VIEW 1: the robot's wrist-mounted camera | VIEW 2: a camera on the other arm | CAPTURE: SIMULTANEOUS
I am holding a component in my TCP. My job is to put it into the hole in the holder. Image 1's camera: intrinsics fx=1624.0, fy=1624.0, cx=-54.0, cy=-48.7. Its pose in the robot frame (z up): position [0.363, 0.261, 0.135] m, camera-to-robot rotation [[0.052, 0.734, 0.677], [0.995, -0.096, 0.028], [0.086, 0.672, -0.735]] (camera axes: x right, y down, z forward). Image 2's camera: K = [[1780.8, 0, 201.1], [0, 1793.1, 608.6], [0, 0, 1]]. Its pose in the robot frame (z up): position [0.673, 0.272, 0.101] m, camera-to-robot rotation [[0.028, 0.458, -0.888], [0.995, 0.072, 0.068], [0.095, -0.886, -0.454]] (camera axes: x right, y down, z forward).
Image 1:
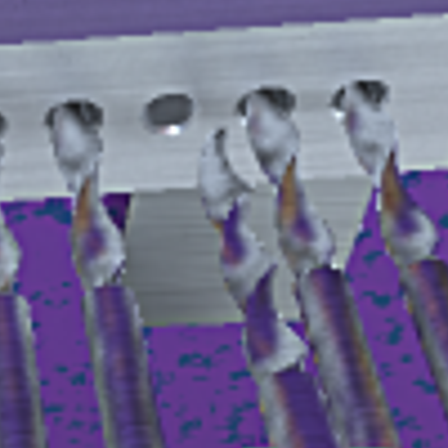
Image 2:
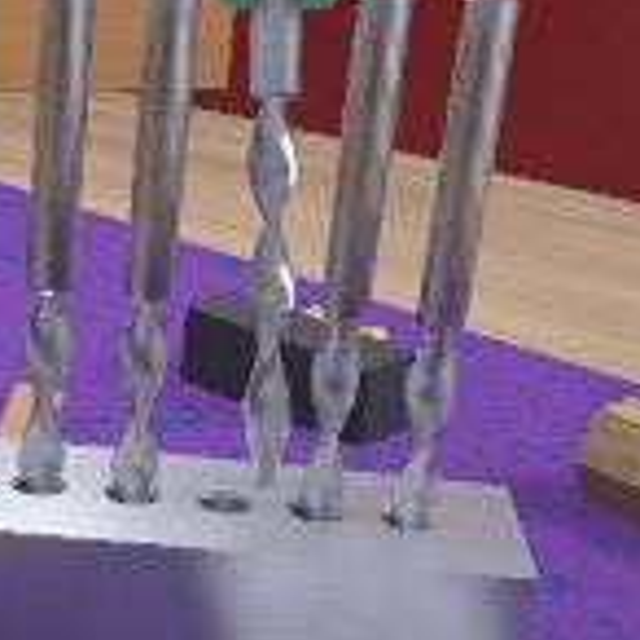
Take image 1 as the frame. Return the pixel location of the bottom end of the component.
[212, 147]

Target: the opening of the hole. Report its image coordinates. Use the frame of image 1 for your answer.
[169, 114]

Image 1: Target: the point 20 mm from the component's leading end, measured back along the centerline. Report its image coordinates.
[245, 252]

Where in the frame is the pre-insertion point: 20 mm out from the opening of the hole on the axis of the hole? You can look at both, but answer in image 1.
[208, 269]

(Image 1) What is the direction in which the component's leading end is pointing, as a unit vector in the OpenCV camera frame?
[0.00, -0.38, 0.92]

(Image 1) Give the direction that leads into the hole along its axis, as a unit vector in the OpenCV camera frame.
[-0.09, -0.67, 0.74]

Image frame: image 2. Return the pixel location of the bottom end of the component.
[265, 487]

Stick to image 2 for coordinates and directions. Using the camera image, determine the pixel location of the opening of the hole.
[224, 501]

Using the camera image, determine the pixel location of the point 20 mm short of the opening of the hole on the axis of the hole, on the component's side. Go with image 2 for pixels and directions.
[243, 326]

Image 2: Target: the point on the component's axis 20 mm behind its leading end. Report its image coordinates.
[269, 298]

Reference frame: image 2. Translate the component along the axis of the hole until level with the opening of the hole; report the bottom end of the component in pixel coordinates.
[262, 513]

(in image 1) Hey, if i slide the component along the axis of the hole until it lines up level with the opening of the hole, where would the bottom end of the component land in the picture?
[206, 125]

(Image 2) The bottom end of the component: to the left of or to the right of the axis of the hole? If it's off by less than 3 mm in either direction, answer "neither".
right

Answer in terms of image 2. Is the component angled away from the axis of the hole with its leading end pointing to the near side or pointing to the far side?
near side

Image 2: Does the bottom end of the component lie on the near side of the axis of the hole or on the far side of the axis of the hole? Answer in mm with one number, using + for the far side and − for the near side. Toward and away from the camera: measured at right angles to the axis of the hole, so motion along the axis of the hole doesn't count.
-1.9

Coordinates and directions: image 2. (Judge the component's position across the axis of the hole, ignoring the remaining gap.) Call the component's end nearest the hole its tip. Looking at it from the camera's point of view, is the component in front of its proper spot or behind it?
front

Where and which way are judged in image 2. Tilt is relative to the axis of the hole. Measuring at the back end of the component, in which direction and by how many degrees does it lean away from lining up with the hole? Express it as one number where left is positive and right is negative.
+5°

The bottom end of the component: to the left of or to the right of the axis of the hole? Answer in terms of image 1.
right

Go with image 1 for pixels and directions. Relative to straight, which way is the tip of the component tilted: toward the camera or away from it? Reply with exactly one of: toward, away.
away

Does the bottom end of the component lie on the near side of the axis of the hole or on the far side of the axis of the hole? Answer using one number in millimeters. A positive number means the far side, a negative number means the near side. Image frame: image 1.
3.2

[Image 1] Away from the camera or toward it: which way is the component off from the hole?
away
